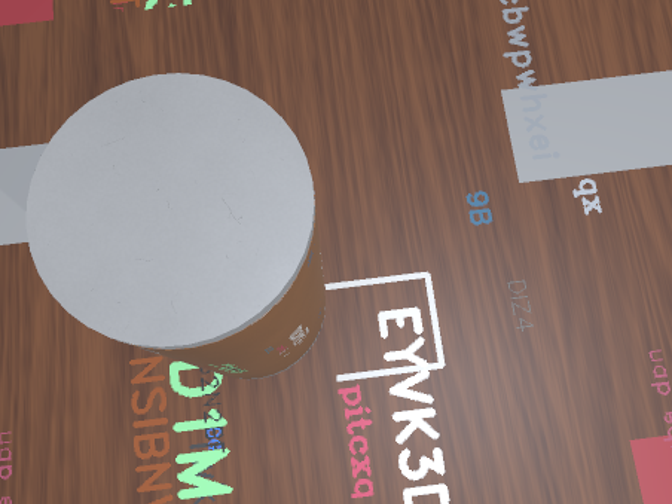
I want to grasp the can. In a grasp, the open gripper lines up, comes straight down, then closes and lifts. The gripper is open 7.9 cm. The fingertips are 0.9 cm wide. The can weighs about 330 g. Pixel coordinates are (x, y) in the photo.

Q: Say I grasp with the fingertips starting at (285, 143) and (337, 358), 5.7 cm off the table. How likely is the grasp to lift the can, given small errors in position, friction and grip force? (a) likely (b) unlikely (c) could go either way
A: c
